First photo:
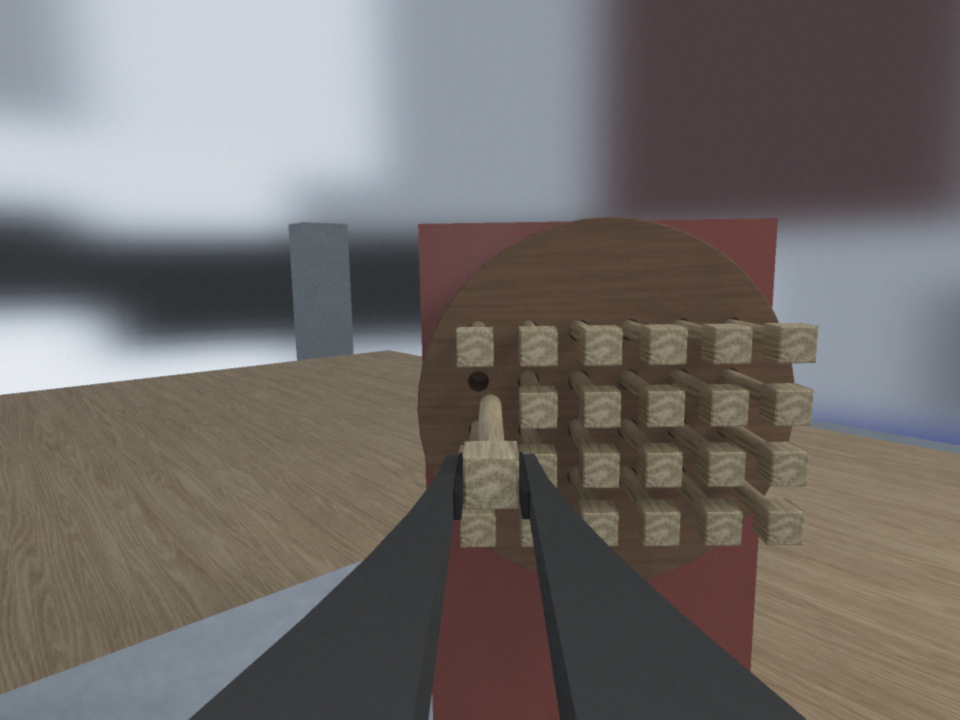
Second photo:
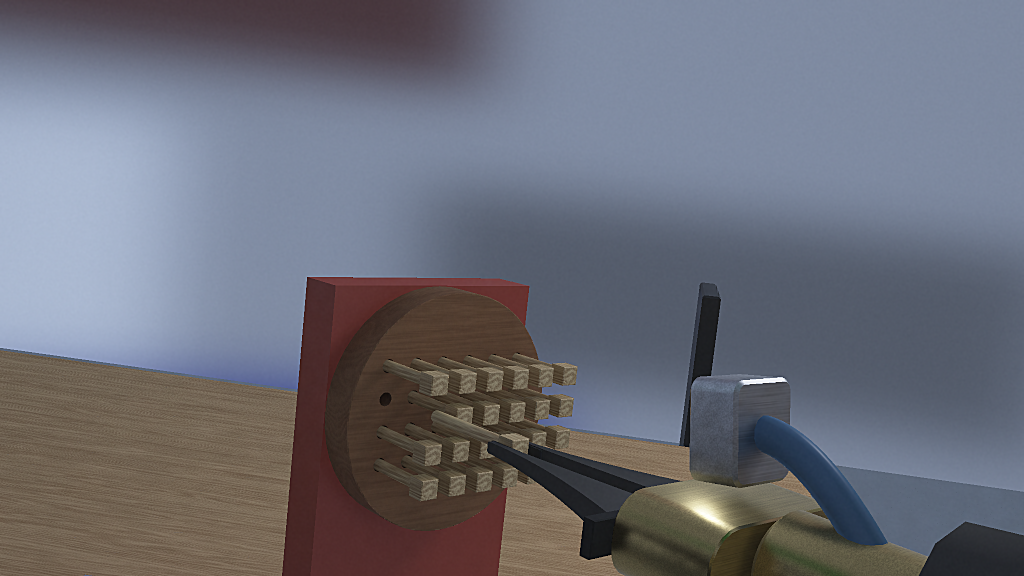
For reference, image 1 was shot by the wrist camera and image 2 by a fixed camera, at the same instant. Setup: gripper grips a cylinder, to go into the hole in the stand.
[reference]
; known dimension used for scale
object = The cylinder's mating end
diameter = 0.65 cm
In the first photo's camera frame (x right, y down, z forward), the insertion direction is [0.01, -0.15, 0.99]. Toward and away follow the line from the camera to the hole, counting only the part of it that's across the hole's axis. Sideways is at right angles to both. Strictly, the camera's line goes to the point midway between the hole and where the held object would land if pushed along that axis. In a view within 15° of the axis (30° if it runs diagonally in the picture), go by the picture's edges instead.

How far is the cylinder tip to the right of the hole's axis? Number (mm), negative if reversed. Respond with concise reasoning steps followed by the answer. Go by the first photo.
Leading end at (490, 404), hole at (478, 381)
Gap along the axis ≈ 40.2 mm
Pushed straight in, it lands at (490, 380)
Its miss has a component of 11.7 px right
Scale that way ≈ 2.67 px/mm
Offset = 11.7 / 2.67 = 4.4 mm
Final answer: 4.4

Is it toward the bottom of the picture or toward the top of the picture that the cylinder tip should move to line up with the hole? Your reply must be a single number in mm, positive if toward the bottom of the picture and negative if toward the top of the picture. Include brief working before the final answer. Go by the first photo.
Leading end at (490, 404), hole at (478, 381)
Gap along the axis ≈ 40.2 mm
Pushed straight in, it lands at (490, 380)
Its miss has a component of 1.4 px toward the top of the picture
Scale that way ≈ 2.62 px/mm
Offset = 1.4 / 2.62 = 0.5 mm
Final answer: 0.5
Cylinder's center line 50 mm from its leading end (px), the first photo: (490, 454)
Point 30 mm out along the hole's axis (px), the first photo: (476, 398)
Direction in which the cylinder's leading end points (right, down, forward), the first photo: [0.02, -0.15, 0.99]
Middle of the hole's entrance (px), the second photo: (385, 399)
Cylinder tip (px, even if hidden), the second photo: (435, 415)
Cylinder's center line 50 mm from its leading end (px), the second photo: (495, 440)
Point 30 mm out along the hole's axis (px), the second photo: (417, 412)
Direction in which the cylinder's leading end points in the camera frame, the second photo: [-0.65, -0.16, 0.75]
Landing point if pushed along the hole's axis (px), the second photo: (392, 397)
